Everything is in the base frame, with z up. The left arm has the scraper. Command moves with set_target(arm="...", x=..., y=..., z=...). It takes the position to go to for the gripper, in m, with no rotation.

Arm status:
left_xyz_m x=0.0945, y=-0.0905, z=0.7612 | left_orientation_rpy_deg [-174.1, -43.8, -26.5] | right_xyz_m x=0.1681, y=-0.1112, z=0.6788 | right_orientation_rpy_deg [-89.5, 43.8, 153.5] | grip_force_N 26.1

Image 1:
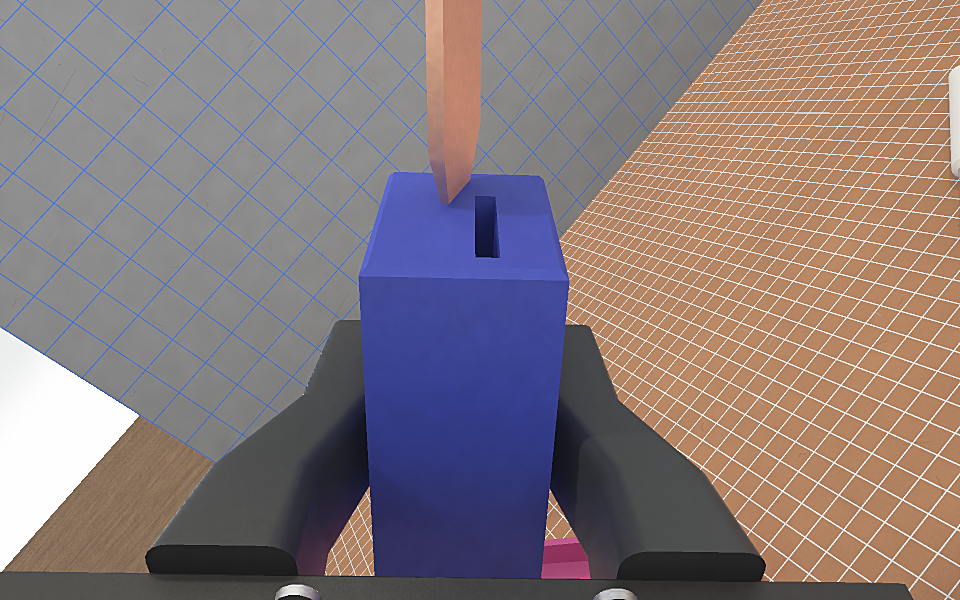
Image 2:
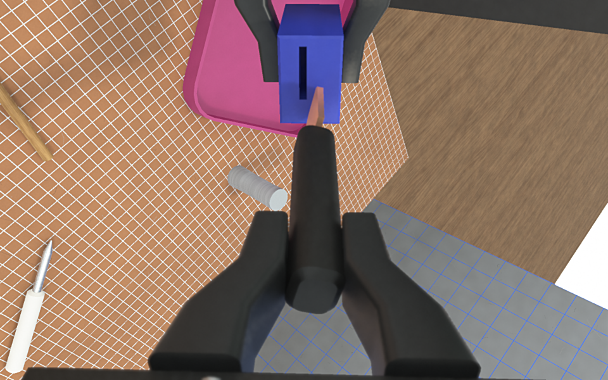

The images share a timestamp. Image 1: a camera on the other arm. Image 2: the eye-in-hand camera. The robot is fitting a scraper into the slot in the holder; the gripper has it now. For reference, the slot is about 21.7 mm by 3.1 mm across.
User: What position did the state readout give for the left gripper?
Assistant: x=0.0945, y=-0.0905, z=0.7612

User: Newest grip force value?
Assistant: 26.1 N
